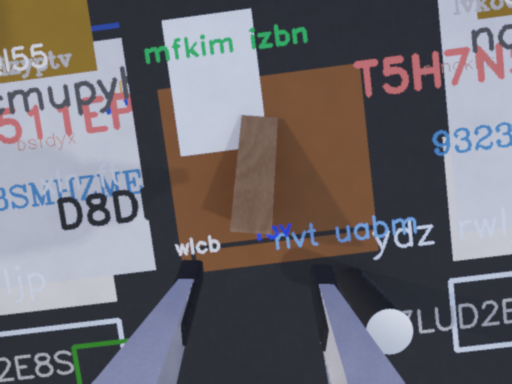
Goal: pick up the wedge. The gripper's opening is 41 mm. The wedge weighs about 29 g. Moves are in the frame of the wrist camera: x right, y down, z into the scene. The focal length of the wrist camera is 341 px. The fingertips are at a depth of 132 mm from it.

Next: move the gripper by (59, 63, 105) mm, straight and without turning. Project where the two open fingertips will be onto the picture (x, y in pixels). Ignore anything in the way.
(311, 326) and (370, 328)

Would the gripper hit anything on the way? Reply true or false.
true

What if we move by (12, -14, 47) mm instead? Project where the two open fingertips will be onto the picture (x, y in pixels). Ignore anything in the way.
(240, 222) and (318, 225)

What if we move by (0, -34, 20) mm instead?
(210, 183) and (302, 186)

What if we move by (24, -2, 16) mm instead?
(264, 255) and (359, 259)

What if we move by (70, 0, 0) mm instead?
(385, 269) and (492, 273)
